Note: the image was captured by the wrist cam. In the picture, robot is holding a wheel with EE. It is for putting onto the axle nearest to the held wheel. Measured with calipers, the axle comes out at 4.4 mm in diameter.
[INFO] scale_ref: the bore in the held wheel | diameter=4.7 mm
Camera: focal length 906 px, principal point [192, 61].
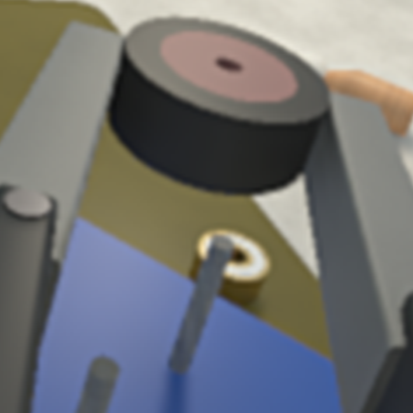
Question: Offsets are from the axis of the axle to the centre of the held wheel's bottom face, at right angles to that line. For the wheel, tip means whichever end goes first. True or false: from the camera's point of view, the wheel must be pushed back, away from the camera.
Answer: True

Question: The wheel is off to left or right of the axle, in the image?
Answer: Left

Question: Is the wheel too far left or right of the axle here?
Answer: left

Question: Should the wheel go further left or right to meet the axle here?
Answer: right
